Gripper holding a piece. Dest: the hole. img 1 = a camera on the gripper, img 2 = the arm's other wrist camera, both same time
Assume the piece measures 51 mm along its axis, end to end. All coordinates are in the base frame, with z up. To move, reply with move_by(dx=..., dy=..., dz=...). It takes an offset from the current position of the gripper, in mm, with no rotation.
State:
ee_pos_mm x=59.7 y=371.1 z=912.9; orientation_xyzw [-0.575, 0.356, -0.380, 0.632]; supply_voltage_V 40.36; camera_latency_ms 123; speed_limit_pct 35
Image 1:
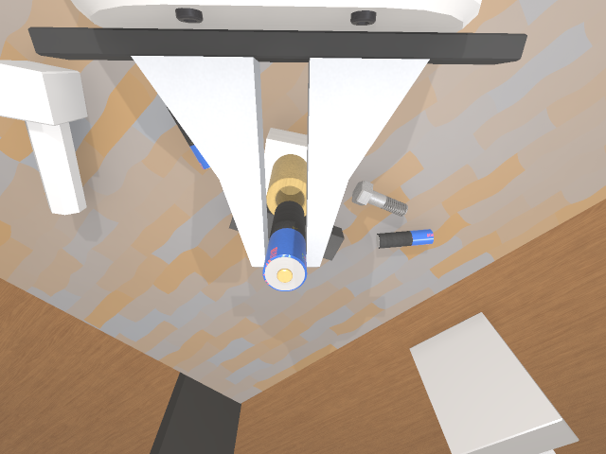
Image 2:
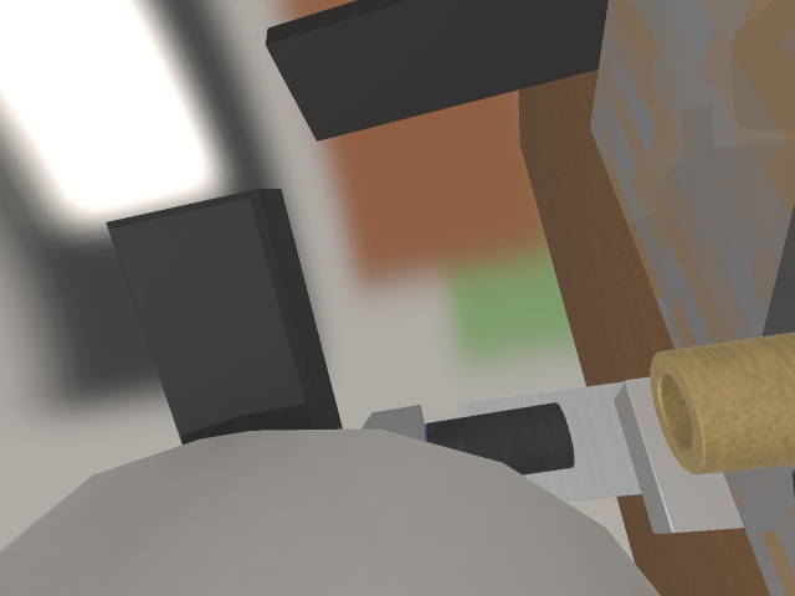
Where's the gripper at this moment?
x=59.7 y=371.1 z=912.9
